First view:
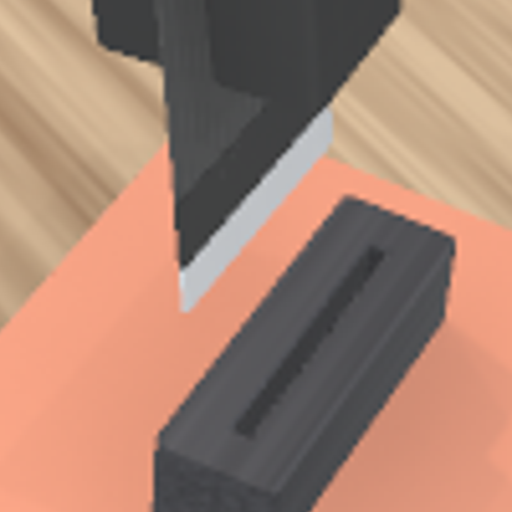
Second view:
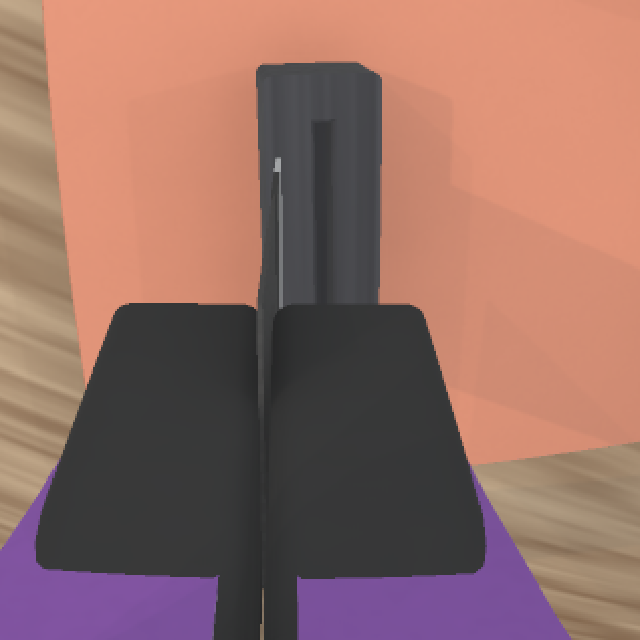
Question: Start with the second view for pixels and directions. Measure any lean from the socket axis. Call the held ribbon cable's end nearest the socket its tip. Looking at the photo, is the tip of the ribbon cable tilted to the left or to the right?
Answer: To the right.
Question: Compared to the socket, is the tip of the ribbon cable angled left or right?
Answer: Right.
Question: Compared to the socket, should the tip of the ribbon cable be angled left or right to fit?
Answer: Left.
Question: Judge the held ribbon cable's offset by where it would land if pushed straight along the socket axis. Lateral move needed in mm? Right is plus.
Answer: 5 mm
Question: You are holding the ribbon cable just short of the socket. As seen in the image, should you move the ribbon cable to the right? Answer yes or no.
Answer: Yes
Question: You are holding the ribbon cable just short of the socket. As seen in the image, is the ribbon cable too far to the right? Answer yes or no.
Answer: No
